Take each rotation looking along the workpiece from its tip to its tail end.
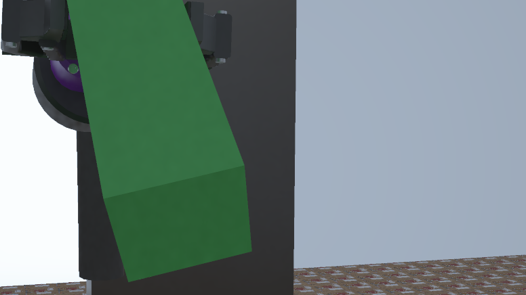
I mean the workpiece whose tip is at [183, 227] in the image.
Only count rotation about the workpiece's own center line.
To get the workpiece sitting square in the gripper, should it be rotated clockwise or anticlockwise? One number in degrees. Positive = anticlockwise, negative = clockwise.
-16.9
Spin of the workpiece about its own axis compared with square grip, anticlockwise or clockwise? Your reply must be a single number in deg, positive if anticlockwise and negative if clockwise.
16.9
